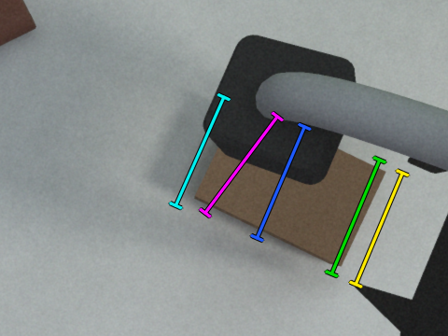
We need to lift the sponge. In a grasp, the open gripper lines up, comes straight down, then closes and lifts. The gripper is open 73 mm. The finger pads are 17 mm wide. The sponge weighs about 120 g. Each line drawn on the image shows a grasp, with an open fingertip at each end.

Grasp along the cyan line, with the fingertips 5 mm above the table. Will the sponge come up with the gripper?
No.
